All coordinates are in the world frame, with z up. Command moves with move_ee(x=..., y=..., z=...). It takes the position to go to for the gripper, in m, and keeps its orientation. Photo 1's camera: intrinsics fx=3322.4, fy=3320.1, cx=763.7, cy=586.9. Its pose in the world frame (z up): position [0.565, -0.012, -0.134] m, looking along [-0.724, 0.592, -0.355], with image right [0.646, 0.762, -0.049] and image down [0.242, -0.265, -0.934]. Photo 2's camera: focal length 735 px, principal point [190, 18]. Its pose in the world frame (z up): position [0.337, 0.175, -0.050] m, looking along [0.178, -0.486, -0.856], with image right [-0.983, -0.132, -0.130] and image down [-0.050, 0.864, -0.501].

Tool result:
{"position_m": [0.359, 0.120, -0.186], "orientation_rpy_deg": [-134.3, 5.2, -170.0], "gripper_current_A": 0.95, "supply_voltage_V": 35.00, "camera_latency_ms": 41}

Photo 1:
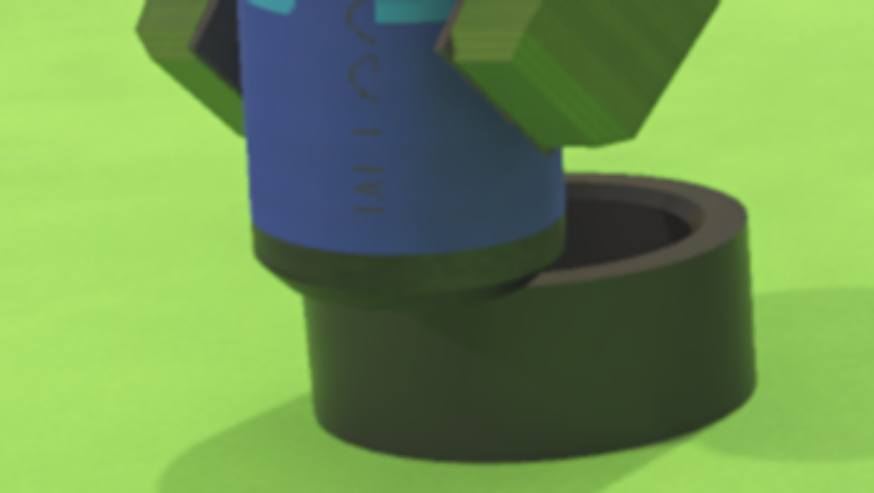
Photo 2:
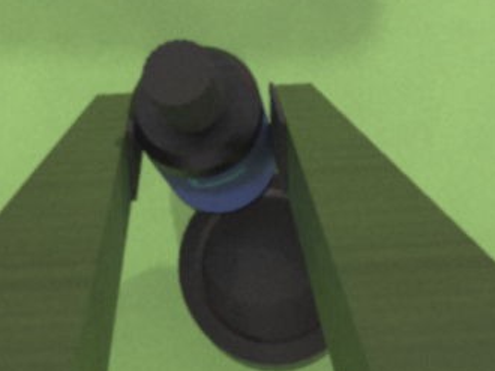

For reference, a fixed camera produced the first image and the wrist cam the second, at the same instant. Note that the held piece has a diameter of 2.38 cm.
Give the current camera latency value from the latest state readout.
41 ms

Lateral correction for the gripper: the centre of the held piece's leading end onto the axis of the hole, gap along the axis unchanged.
move_ee(x=0.348, y=0.139, z=-0.186)
